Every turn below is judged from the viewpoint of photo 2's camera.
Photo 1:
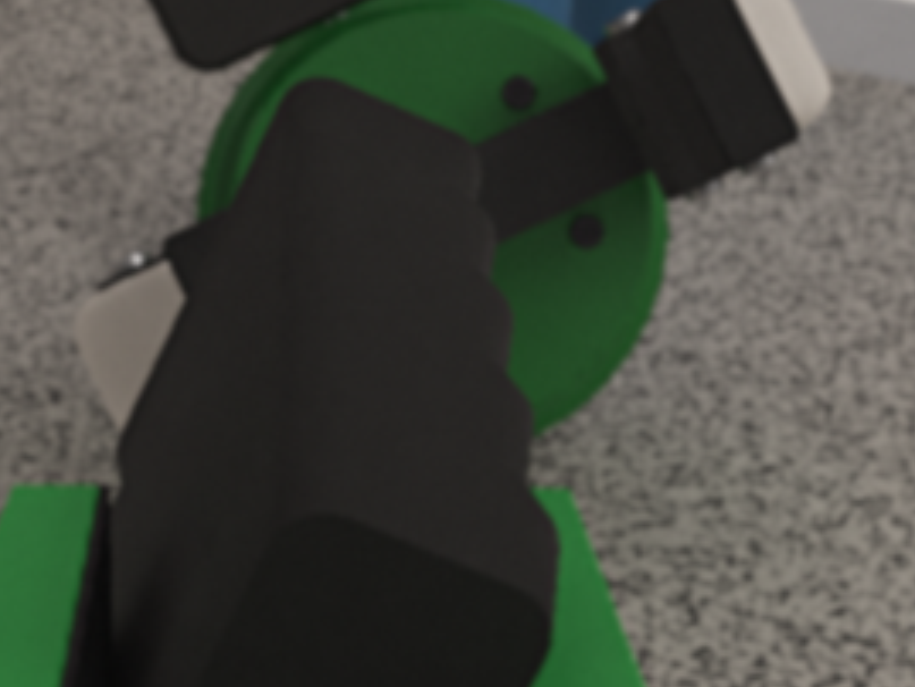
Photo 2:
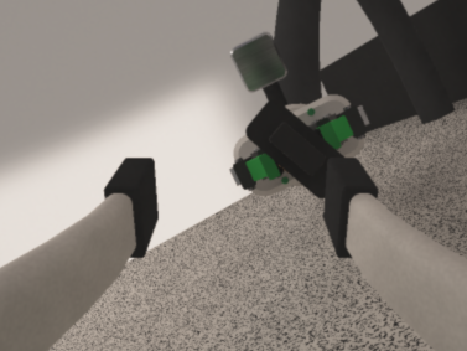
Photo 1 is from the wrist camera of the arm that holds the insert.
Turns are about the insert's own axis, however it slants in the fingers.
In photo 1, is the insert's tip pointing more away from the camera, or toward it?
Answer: Away

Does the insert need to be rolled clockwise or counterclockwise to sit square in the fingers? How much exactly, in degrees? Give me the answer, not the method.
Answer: 24 degrees clockwise

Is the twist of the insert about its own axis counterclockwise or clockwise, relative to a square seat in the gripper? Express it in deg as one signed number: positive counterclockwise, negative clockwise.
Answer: +24
